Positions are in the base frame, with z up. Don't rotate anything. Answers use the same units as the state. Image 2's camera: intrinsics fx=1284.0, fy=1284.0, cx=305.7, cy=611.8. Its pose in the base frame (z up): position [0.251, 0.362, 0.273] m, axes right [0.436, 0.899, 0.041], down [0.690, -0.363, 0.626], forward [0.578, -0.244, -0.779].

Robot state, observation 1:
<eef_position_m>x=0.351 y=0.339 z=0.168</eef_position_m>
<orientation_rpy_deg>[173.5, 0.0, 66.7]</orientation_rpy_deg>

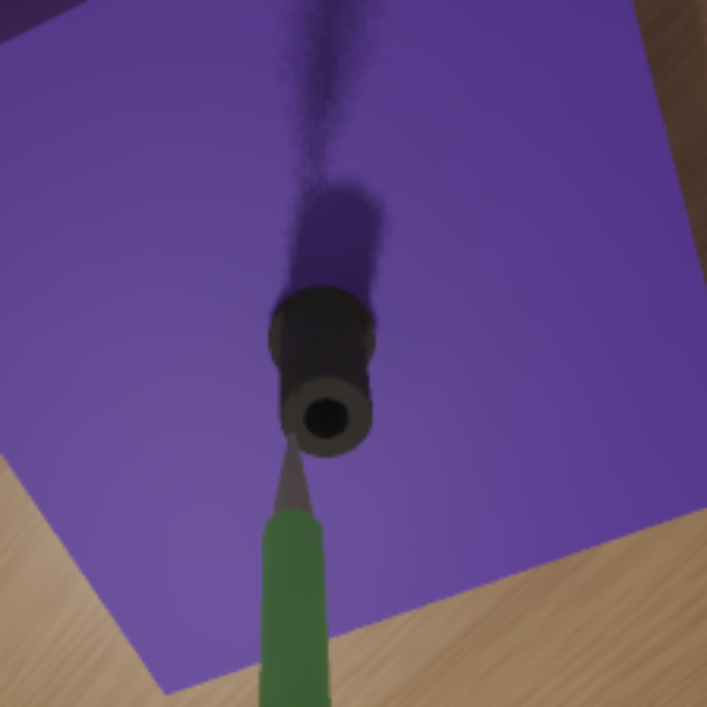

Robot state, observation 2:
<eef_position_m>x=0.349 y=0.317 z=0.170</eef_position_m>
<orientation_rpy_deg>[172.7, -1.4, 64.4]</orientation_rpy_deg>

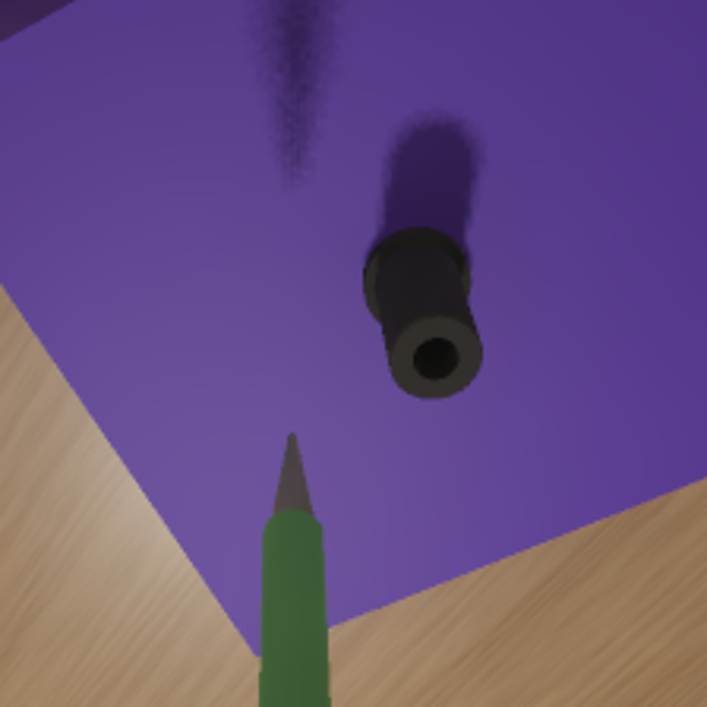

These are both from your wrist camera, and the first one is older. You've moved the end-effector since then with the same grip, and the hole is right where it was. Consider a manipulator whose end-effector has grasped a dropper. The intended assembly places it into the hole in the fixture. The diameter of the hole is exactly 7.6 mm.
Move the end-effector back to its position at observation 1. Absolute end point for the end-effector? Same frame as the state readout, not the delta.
x=0.351 y=0.339 z=0.168
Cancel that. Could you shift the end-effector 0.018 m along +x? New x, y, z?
x=0.367 y=0.317 z=0.170
